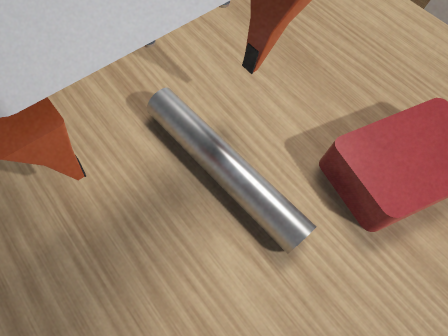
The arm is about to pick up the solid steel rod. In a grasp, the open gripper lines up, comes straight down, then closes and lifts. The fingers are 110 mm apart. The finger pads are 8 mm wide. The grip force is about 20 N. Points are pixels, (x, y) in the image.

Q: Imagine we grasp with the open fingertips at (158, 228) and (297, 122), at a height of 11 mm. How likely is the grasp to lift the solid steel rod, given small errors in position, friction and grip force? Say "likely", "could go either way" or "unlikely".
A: could go either way
